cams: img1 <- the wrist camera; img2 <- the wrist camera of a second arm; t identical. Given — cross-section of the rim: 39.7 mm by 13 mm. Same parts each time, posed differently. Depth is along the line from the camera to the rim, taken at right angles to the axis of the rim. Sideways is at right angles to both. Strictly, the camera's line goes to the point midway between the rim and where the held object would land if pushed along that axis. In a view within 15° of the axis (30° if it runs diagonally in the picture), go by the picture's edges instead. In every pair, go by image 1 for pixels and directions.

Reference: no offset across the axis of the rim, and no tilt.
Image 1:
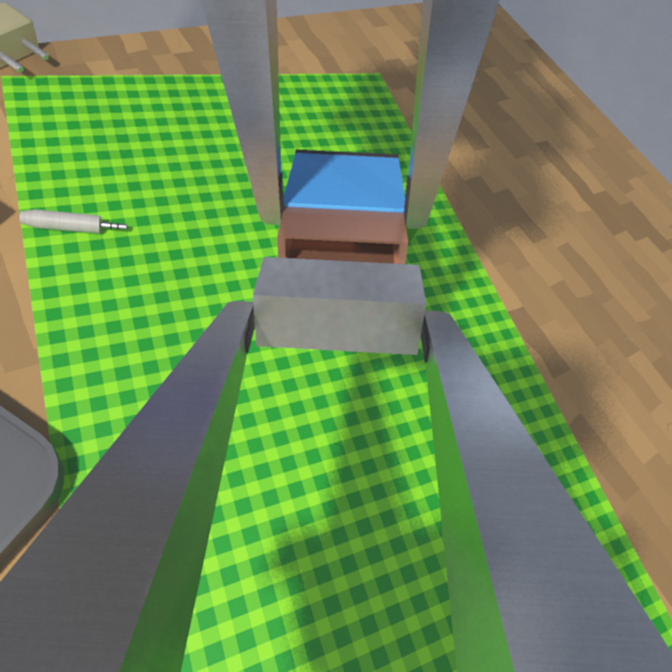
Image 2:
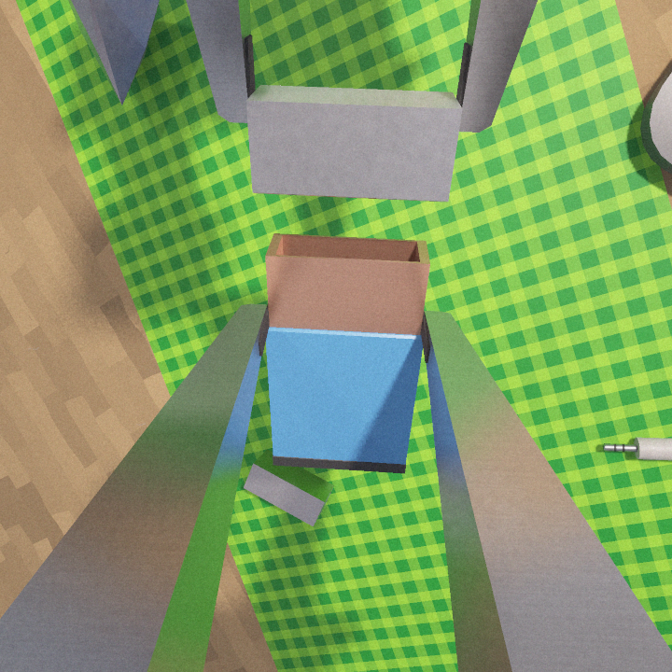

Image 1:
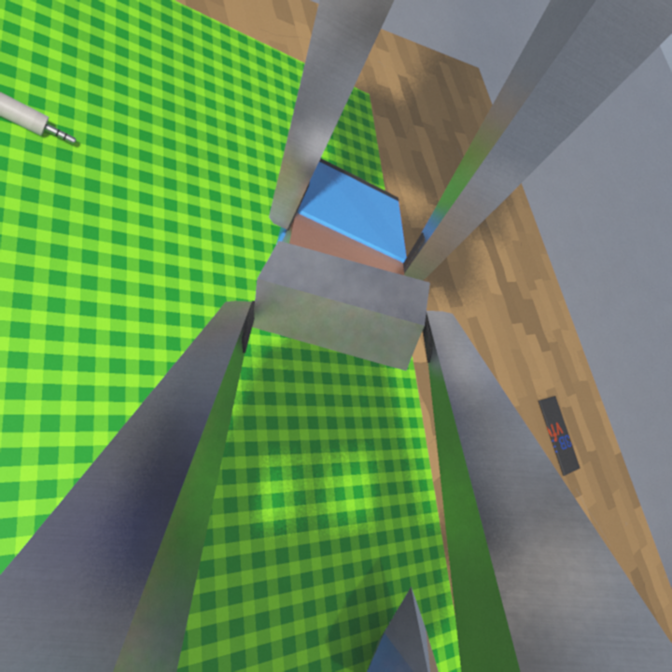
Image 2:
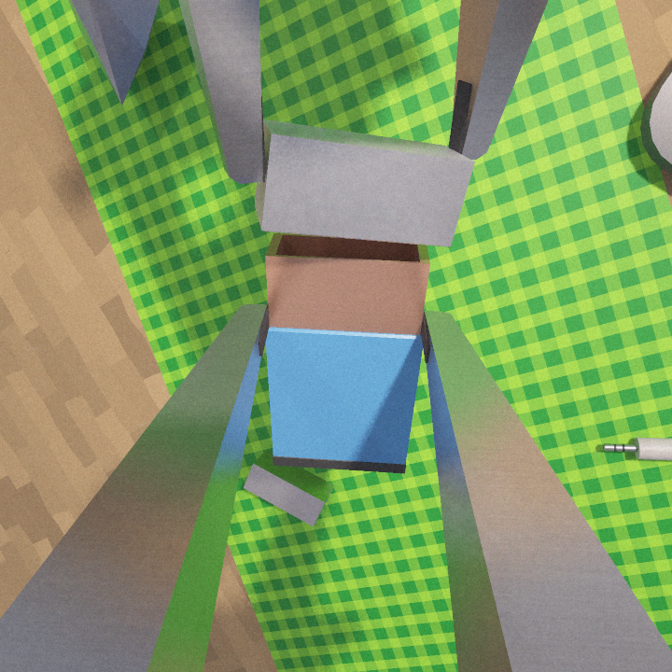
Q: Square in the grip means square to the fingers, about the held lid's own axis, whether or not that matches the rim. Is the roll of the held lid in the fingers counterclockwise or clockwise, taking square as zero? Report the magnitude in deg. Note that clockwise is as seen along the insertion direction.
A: 8.6° clockwise

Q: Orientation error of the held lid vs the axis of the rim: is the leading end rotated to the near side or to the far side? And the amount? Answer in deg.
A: 2.5° to the near side

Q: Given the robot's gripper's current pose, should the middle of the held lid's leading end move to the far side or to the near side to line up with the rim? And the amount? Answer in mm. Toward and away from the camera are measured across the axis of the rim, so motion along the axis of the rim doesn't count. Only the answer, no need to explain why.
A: 6.5 mm to the far side
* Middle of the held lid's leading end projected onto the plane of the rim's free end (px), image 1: (348, 268)
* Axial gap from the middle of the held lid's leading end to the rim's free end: 8.6 mm

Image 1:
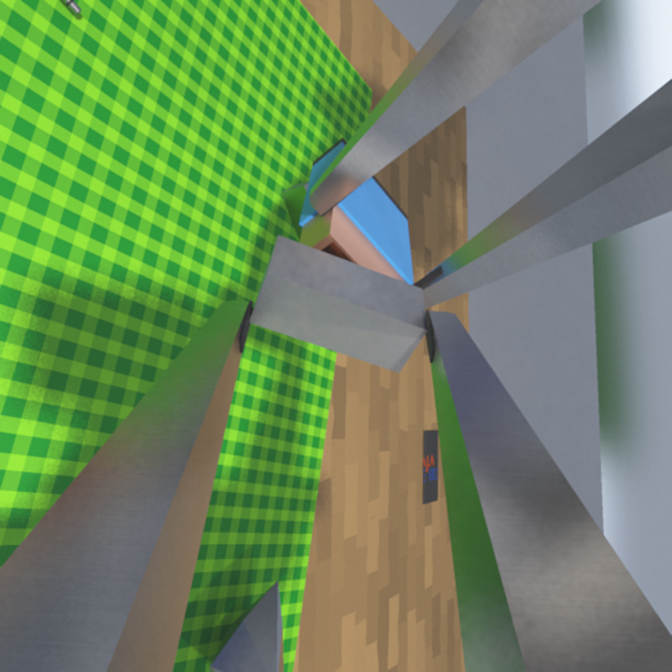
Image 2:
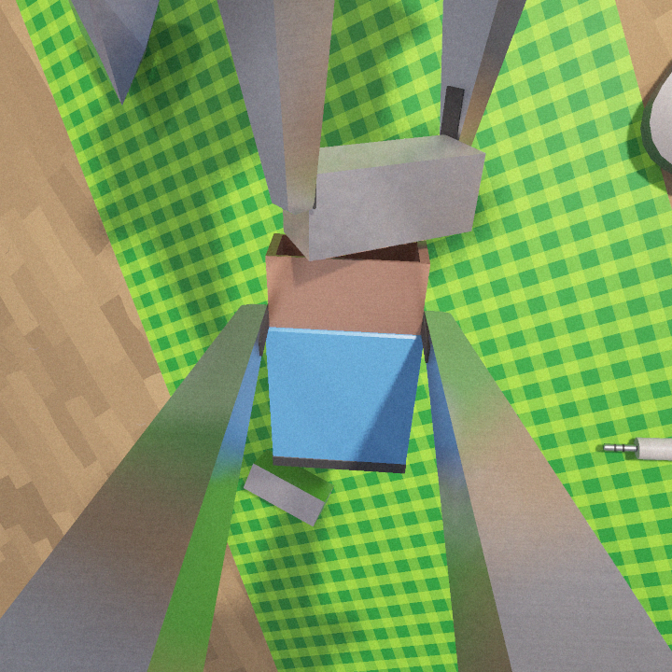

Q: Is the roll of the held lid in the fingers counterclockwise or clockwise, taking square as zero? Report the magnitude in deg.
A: 19.3° clockwise

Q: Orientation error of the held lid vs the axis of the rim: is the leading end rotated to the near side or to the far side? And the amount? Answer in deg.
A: 0.0°

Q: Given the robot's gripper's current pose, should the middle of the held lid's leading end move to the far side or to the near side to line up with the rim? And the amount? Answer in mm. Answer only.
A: 5.5 mm to the far side
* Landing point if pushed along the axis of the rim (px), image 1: (342, 276)
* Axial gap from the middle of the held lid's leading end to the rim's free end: 4.6 mm

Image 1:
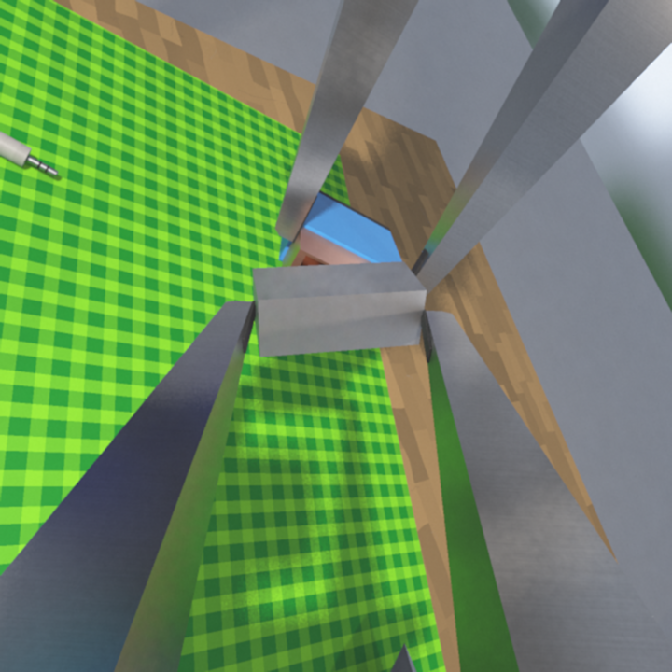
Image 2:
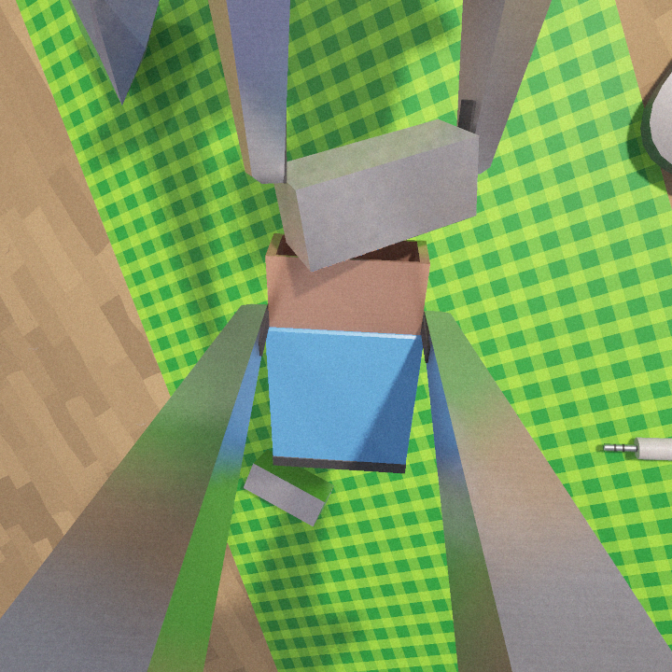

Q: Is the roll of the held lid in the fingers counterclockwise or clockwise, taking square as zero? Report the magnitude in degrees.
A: 0.2° counterclockwise

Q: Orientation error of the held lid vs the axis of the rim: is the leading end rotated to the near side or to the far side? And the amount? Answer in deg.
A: 2.3° to the near side

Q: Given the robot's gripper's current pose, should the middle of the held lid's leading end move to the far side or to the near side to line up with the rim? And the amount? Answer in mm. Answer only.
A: 5.3 mm to the far side
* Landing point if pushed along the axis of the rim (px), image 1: (328, 282)
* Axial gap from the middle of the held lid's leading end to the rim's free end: 5.7 mm

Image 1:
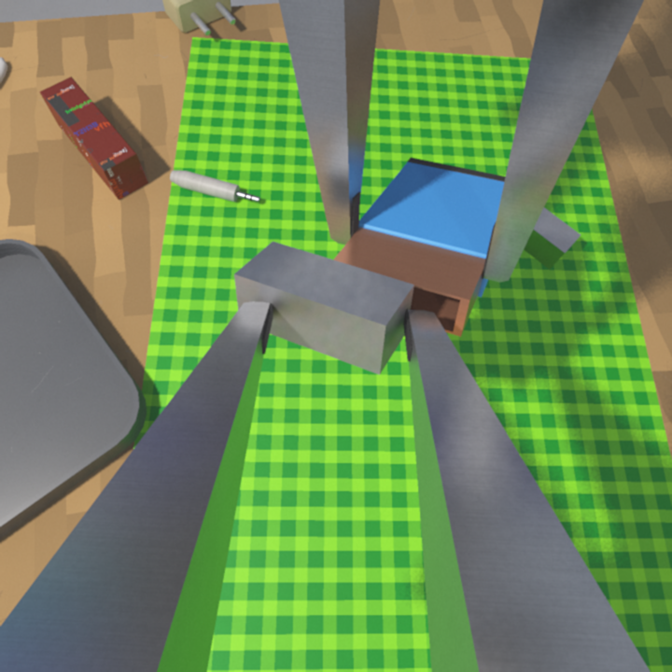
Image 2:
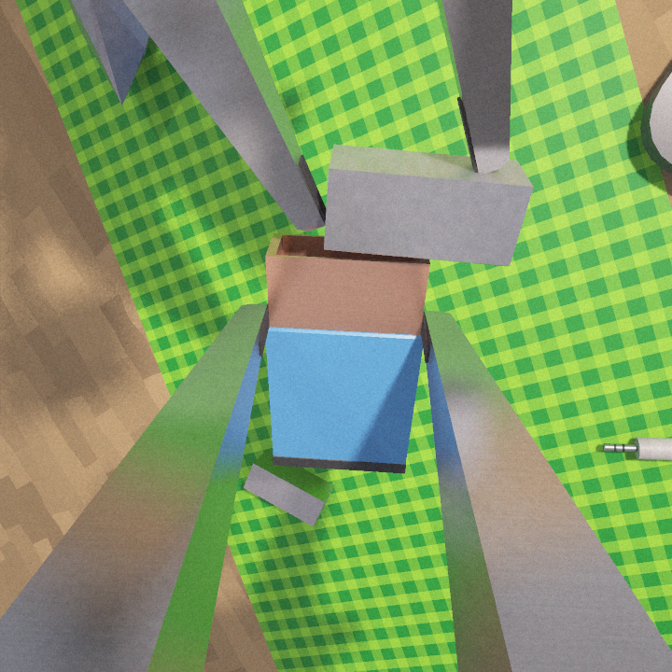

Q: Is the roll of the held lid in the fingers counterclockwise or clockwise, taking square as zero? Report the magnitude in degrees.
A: 0.3° counterclockwise

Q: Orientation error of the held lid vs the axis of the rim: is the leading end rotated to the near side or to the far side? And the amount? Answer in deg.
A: 0.4° to the far side
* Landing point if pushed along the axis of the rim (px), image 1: (343, 280)
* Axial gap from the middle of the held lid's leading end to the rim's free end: 2.9 mm

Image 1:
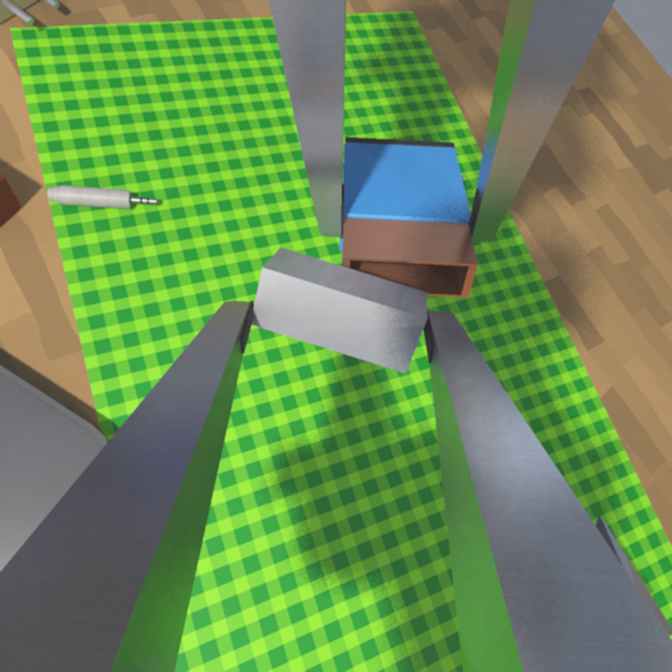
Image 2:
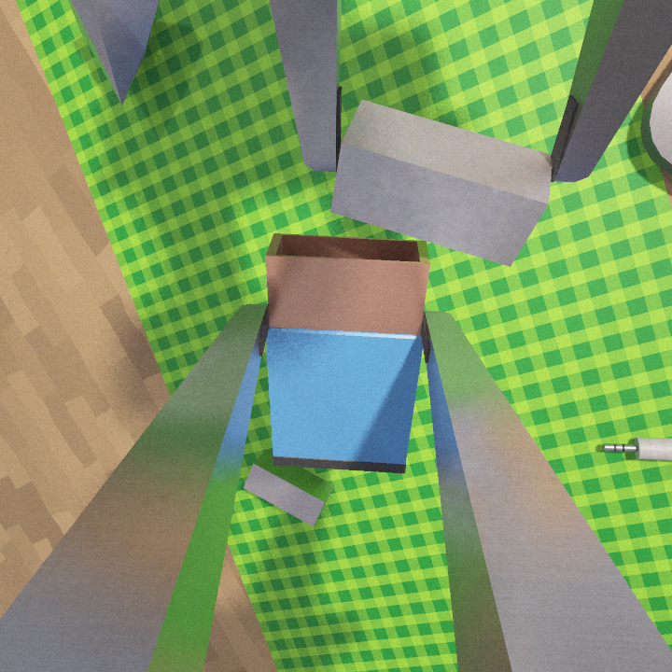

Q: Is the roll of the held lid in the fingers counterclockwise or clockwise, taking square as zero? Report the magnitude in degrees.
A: 12.6° clockwise

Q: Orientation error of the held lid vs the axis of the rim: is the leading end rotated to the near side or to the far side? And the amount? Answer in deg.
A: 21.4° to the far side

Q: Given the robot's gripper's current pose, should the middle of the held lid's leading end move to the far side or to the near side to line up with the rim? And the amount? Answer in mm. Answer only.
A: 1.9 mm to the far side
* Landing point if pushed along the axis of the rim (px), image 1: (346, 275)
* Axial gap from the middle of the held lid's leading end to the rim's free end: 9.2 mm
